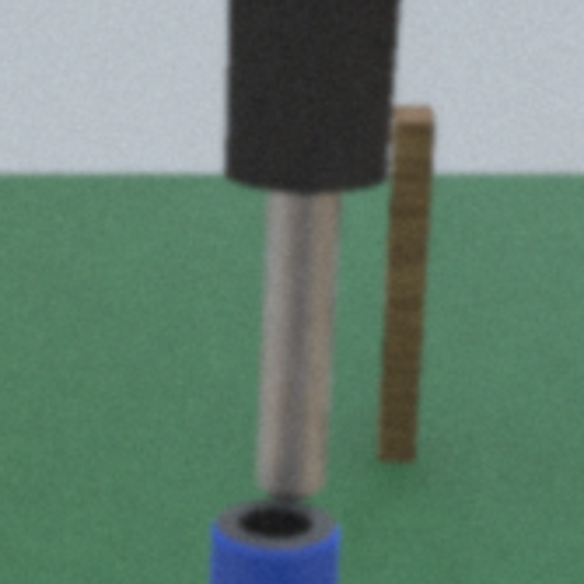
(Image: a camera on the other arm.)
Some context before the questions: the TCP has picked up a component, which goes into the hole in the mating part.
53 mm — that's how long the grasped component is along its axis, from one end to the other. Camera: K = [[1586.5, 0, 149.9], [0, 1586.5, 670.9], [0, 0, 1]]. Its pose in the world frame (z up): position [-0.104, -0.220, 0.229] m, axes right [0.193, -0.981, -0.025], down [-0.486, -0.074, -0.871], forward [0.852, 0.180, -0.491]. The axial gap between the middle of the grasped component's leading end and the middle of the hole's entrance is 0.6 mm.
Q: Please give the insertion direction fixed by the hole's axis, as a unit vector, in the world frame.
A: [0.00, 0.03, -1.00]

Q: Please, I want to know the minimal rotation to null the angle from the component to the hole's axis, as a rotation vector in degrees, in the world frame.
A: [0, 0, 0]

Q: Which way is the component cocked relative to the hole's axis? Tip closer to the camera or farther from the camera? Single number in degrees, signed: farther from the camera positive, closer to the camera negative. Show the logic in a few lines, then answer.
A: If it were straight, the component would be seen about 67° from end-on
It's seen about 67° from end-on
Its rear end leans 67 - 67 = 0°
Answer: 0

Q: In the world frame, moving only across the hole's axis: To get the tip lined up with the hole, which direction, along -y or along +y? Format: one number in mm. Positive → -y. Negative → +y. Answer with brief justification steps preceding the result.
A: Move right ≈ -0.7 mm, along [0.10, -0.99, -0.02]
Move farther from the camera ≈ -3.3 mm, along [0.99, 0.10, 0.00]
y: -0.7 × -0.99 + -3.3 × 0.1 = 0.4 mm
Answer: -0.4

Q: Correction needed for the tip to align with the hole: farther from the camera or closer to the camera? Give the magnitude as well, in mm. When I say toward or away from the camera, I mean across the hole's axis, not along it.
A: 3.3 mm closer

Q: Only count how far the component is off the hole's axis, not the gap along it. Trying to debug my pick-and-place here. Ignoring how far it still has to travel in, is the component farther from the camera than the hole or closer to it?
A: Farther

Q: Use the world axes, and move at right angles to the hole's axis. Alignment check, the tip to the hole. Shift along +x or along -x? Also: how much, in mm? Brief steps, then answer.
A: Move right ≈ -0.7 mm, along [0.10, -0.99, -0.02]
Move farther from the camera ≈ -3.3 mm, along [0.99, 0.10, 0.00]
x: -0.7 × 0.1 + -3.3 × 0.99 = -3.3 mm
Answer: 3.3 mm -x

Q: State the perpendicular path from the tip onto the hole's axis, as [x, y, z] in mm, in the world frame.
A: [-3.3, 0.4, 0.0]
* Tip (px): (290, 491)
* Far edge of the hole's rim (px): (276, 508)
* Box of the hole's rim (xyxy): [238, 508, 312, 539]
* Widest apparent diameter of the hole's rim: 75 px
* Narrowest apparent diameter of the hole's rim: 31 px
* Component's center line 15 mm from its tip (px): (302, 232)
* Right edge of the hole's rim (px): (313, 525)
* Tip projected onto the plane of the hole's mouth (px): (289, 501)
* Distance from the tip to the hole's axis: 3.3 mm
